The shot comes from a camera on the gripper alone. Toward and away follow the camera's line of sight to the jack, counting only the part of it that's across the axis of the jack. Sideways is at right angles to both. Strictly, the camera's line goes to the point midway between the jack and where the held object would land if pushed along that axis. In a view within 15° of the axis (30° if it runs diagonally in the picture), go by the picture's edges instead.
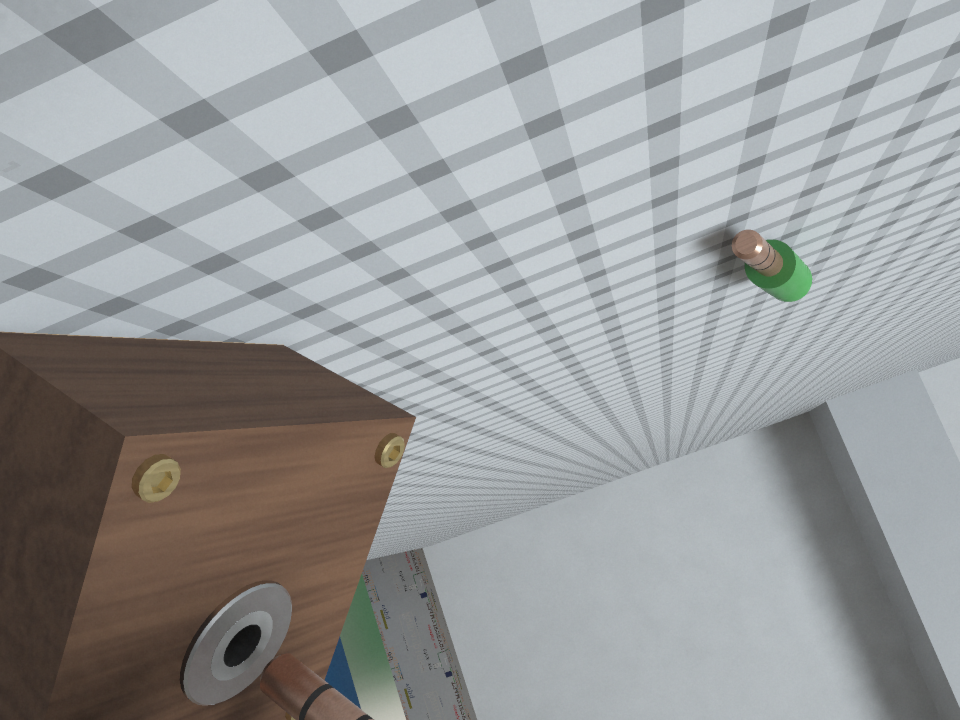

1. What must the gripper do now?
It's lined up and straight, so slide it straight in.

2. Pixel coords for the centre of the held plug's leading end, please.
(272, 669)

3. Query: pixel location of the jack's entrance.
(242, 645)

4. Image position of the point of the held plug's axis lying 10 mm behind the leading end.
(320, 708)

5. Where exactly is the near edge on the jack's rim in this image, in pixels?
(232, 637)

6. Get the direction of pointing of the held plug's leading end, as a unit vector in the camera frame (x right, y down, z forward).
[-0.79, -0.38, 0.48]

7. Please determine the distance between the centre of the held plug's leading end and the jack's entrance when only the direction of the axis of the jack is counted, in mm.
7

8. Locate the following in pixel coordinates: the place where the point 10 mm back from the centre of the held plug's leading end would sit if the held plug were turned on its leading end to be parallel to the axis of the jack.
(320, 708)

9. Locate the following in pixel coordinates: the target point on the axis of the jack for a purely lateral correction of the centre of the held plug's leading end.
(272, 669)

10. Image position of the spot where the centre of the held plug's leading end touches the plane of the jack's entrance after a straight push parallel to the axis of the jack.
(242, 645)
